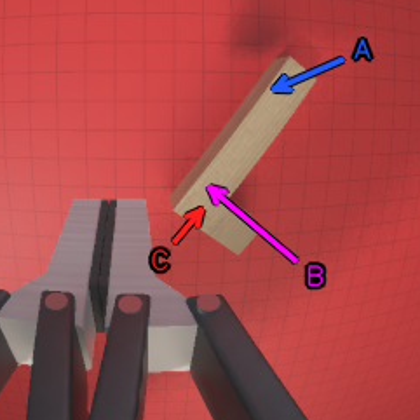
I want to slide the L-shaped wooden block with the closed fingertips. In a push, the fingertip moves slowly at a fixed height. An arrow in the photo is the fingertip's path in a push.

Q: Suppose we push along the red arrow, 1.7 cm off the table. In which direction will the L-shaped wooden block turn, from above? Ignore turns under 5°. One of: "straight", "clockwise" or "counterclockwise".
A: straight
